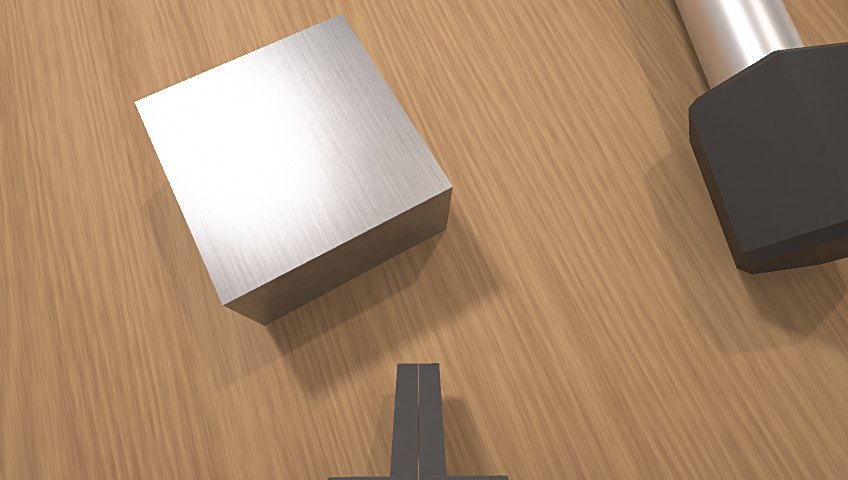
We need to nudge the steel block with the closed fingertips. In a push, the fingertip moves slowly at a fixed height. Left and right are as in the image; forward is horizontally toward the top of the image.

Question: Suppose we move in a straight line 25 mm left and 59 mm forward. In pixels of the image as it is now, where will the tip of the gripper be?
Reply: (336, 179)

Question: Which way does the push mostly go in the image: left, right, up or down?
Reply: up

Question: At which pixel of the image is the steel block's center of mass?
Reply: (303, 170)

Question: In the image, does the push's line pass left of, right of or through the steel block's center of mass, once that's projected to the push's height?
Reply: Right of it

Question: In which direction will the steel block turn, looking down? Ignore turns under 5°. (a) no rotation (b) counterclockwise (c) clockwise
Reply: b

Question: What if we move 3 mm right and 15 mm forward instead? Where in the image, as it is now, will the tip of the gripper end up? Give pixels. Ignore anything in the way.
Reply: (428, 328)
